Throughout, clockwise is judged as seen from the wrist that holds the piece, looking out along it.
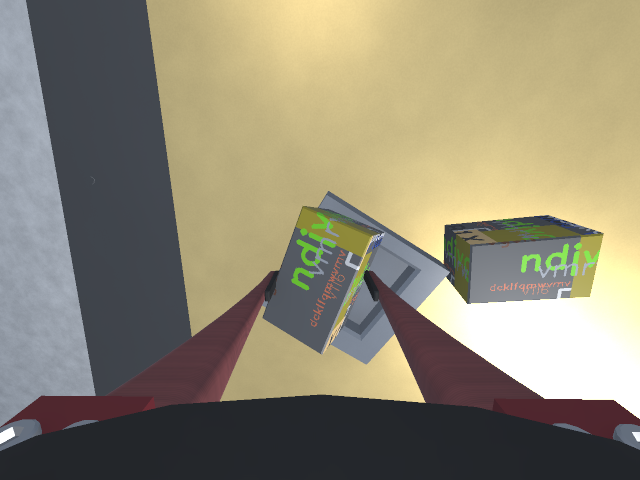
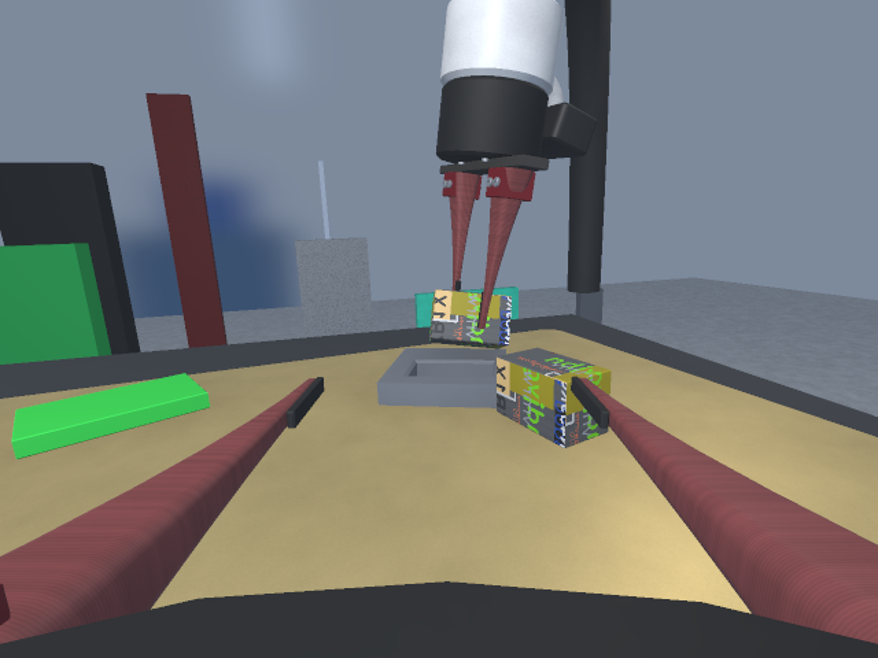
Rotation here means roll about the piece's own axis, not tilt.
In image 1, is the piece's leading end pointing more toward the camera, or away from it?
away

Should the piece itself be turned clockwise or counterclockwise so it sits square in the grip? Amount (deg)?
counterclockwise, 22°

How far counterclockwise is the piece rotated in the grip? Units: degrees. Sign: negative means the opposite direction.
-22
